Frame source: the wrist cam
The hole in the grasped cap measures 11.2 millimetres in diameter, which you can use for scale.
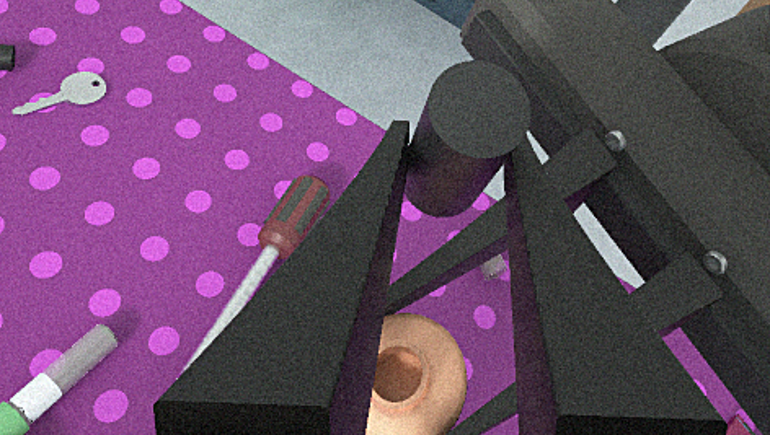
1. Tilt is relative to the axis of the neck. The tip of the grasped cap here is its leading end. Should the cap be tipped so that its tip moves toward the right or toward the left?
Its tip should move toward the right.

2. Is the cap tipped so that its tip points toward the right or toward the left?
Its tip points toward the left.

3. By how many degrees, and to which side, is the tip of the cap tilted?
10.3° to the left

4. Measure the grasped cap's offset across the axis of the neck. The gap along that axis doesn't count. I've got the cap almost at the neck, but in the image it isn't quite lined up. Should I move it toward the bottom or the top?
bottom

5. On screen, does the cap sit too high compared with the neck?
Yes

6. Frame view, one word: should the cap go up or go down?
down

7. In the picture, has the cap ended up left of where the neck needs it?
No

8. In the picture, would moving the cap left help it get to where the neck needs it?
Yes

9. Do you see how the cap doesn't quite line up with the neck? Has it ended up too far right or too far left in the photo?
It's ended up too far right.
